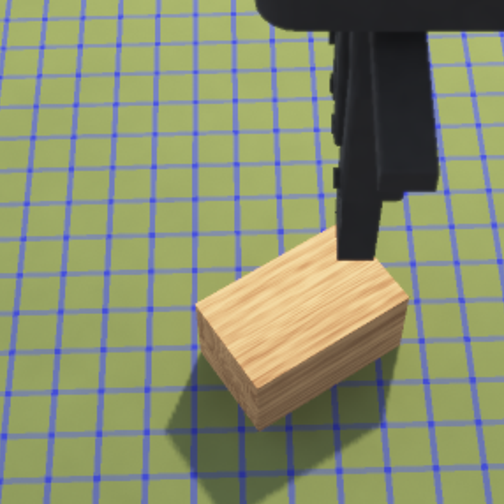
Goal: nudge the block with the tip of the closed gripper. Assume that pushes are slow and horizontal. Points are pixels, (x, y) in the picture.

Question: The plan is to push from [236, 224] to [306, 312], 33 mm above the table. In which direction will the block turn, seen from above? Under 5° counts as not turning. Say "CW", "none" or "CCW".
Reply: none
